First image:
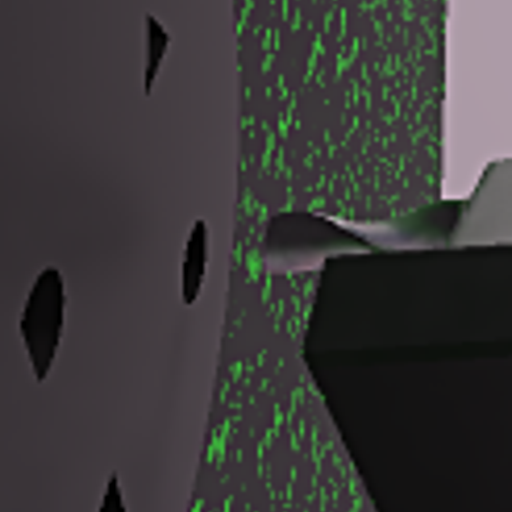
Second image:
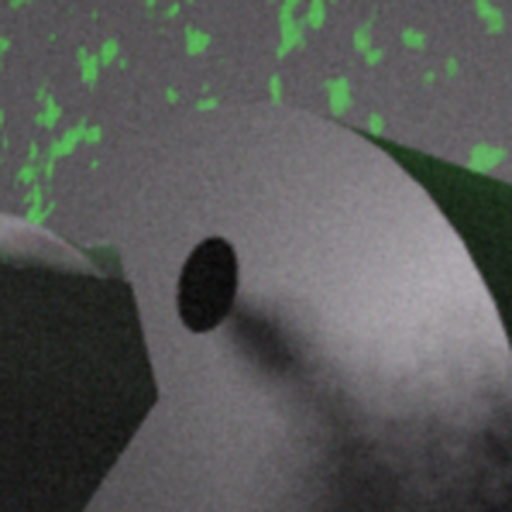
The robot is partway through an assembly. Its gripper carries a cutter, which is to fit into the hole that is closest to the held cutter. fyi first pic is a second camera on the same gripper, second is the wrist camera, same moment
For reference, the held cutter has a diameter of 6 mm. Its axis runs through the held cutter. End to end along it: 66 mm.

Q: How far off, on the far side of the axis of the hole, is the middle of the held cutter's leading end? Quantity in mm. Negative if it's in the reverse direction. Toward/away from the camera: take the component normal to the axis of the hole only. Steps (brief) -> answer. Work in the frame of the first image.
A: The first image: leading end at (270, 243), hole at (194, 262)
The second image: leading end at (113, 266), hole at (207, 284)
Let g be the gap along the axis, d the offset away from the first image's camera, and s the offset downward in the first image
s ≈ -2.3 mm
In the first image it looks 6.5 mm out along the axis: 0.97 g + 0.24 d = 6.5
In the second image it looks 0.9 mm across the axis (down is positive): -0.99 d + 0.11 s = 0.9
Solving: g = 7.0 mm, d = -1.2 mm
Answer: -1.2

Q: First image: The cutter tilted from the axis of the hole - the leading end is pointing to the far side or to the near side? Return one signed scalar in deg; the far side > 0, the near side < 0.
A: 10

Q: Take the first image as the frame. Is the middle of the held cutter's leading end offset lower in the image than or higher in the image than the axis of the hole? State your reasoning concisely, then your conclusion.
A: Leading end at (270, 243), hole at (194, 262)
Gap along the axis ≈ 7.0 mm
Pushed straight in, it lands at (195, 237)
Its miss has a component of 24.9 px toward the top of the picture
Scale that way ≈ 10.72 px/mm
Offset = 24.9 / 10.72 = 2.3 mm
Answer: higher
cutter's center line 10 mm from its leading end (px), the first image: (372, 236)
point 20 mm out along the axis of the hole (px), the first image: (405, 277)
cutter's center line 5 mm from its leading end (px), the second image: (54, 258)
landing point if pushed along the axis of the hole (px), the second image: (186, 290)

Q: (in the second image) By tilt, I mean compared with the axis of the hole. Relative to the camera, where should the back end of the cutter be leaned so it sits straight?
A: Toward the camera

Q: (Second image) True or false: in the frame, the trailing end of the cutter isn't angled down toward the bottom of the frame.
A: False

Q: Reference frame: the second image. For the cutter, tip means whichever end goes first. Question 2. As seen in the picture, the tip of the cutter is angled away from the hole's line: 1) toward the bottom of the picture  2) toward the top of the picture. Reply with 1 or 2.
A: 2

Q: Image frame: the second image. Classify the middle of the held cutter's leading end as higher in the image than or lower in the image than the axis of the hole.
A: lower

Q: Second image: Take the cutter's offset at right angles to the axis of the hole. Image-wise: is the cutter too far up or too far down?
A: Too far down
